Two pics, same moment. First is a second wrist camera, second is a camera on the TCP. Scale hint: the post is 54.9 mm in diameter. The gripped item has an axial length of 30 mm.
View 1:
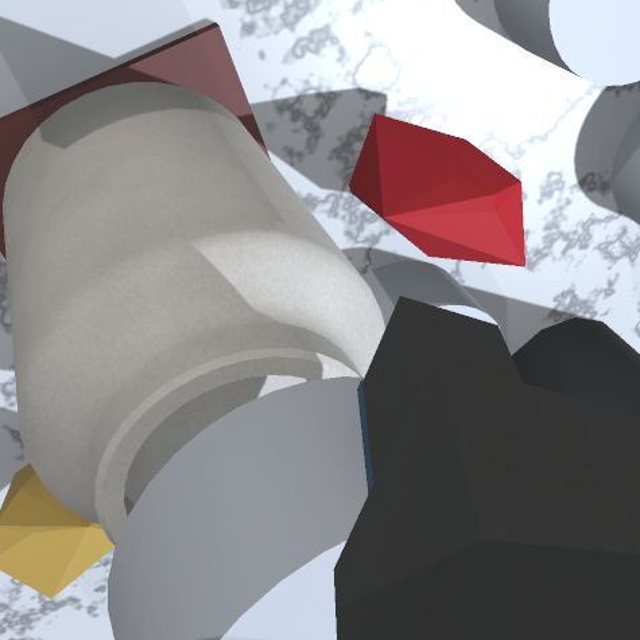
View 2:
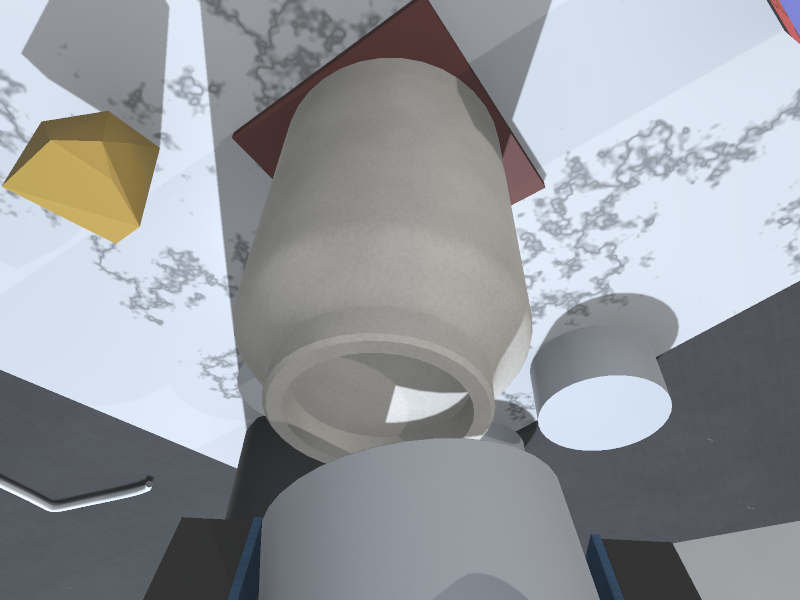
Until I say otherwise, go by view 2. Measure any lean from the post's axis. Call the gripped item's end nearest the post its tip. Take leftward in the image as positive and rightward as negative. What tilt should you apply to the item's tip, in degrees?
-8°

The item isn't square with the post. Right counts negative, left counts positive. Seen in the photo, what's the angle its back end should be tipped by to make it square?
8°

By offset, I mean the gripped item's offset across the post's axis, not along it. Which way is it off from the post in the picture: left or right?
Right
